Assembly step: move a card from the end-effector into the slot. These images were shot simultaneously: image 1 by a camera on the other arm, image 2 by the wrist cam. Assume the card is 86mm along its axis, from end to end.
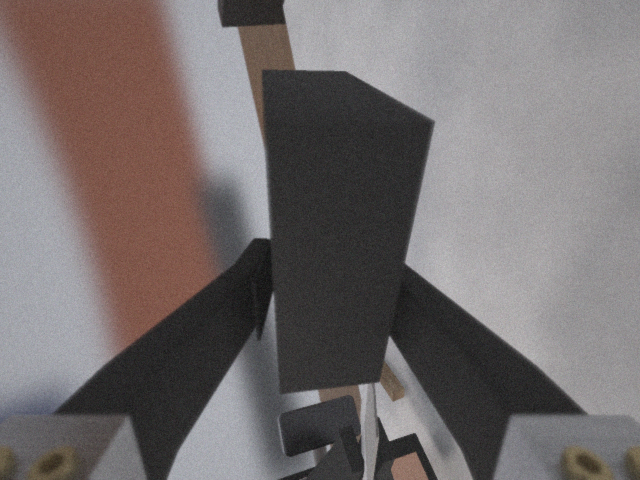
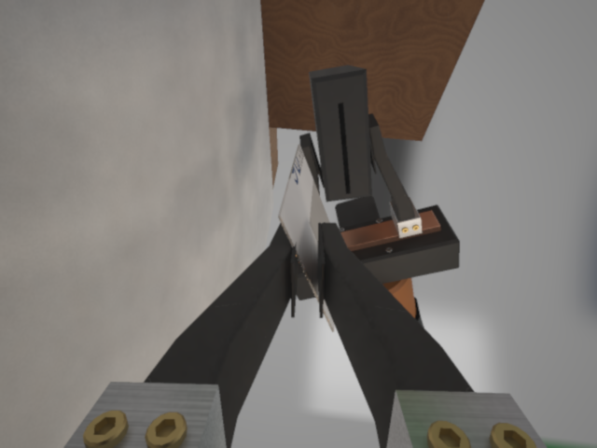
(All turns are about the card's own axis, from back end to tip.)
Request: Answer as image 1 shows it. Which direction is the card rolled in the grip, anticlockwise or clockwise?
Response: Clockwise
